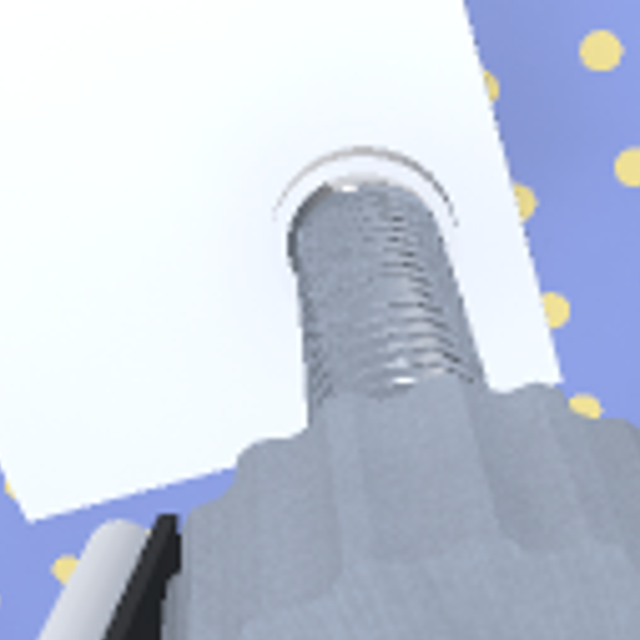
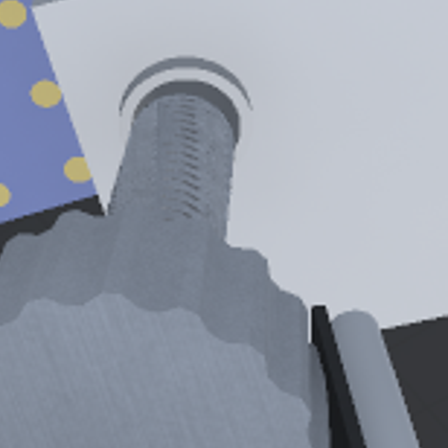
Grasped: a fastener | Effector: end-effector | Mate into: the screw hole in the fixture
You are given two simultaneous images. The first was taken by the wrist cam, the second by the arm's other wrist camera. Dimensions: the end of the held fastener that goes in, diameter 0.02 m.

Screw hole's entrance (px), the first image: (363, 246)
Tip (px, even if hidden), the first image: (367, 248)
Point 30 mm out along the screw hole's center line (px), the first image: (356, 337)
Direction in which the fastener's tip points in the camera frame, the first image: [-0.17, -0.61, 0.77]
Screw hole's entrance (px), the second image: (185, 127)
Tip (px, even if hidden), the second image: (182, 140)
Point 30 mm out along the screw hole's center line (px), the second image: (190, 219)
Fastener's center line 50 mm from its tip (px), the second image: (153, 284)
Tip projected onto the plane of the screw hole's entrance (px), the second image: (182, 132)
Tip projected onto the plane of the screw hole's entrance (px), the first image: (368, 239)

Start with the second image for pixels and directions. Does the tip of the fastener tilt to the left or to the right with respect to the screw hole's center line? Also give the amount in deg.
Right, 6 degrees

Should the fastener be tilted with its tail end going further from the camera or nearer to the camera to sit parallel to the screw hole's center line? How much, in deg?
Further, 6 degrees

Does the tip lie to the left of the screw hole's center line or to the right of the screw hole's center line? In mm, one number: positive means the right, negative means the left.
-1

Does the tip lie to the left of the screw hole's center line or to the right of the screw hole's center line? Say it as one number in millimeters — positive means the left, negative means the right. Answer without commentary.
1

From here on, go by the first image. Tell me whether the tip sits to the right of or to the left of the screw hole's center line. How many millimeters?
Right, 1 mm

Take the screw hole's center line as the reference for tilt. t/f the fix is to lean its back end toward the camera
true

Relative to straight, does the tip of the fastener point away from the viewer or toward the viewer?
toward
